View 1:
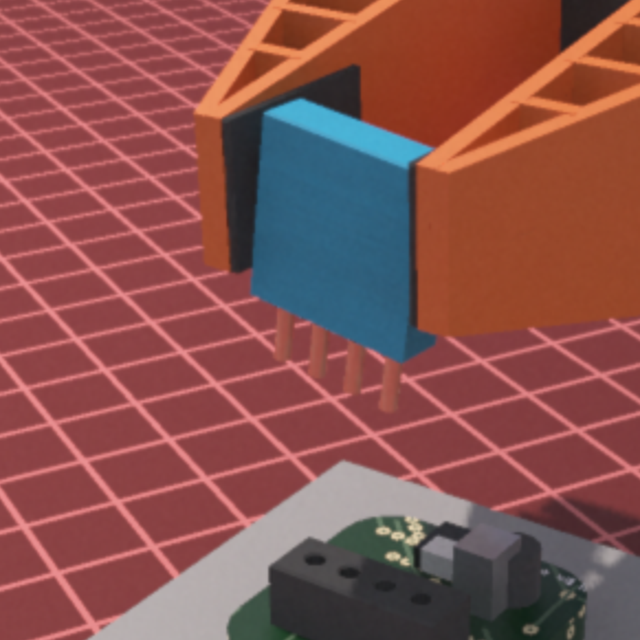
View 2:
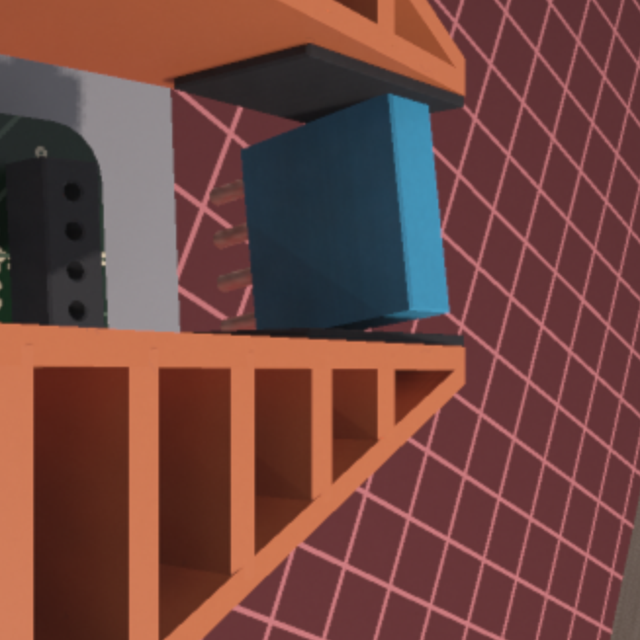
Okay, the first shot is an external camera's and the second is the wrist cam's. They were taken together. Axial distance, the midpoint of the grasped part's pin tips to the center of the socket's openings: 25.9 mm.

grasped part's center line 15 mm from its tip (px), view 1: x=347, y=262
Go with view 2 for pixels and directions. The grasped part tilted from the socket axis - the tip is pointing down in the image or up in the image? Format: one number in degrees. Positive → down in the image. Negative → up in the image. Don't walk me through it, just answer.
+7
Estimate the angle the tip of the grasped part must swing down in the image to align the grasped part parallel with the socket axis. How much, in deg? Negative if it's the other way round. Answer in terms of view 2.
-7
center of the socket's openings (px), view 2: x=75, y=250
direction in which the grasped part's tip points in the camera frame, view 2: [-0.76, 0.13, 0.64]
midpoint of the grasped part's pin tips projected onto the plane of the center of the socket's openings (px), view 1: x=338, y=576
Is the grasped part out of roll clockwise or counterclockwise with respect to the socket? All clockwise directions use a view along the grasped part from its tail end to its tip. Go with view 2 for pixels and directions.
clockwise
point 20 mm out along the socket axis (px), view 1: x=365, y=429
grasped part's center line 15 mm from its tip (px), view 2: x=313, y=234
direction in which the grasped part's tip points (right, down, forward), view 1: [-0.08, 0.85, 0.52]
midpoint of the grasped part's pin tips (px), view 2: x=221, y=261
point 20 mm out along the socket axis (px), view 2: x=176, y=238
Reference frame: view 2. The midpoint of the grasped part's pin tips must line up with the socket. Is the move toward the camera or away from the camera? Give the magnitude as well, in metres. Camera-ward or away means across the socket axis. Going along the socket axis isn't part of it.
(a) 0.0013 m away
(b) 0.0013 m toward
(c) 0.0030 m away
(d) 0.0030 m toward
b
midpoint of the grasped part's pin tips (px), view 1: x=334, y=382
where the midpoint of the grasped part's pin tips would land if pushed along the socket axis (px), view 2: x=88, y=274
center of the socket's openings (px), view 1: x=367, y=577
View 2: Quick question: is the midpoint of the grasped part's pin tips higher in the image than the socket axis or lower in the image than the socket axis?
lower
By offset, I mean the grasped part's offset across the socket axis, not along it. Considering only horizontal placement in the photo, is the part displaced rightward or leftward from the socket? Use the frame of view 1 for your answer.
It's displaced leftward.
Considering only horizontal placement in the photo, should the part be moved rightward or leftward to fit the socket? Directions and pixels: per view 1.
It should be moved rightward.
